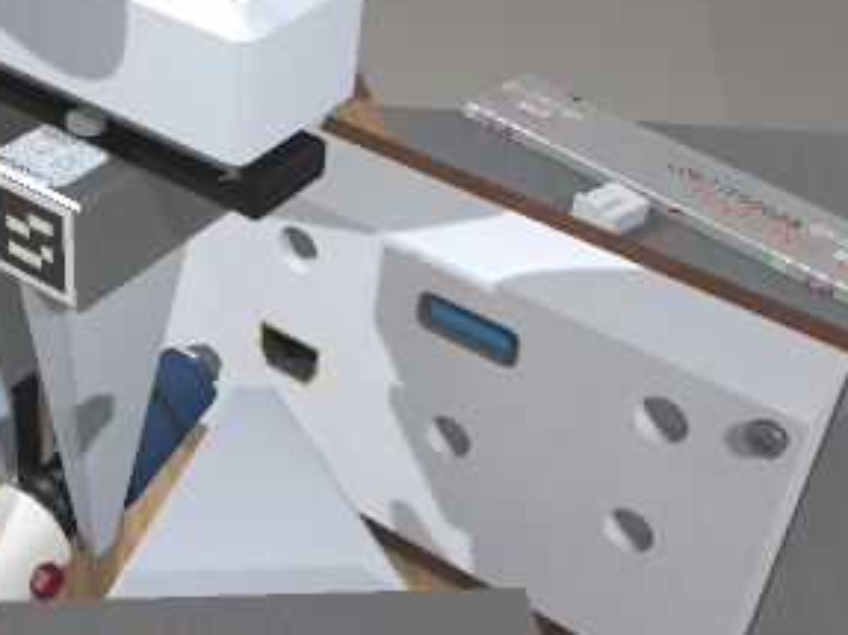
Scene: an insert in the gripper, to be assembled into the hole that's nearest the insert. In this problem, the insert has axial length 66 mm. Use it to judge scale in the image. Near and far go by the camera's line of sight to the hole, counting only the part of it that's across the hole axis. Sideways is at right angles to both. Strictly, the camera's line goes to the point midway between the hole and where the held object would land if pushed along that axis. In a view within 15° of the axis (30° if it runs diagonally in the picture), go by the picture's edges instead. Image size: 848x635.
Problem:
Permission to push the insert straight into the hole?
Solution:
No. Tilt the insert's rear end 5° toward the top of the picture and 7° toward the viewer, pivoting on its tip. Move the insert 6.0 mm toward the top of the picture and 7.2 mm toward the viewer. Then push it straight in.
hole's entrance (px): [297, 249]
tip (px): [209, 356]
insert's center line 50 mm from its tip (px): [21, 535]
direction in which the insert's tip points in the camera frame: [0.59, -0.56, 0.58]
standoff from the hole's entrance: 28.2 mm
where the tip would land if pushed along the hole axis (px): [296, 287]
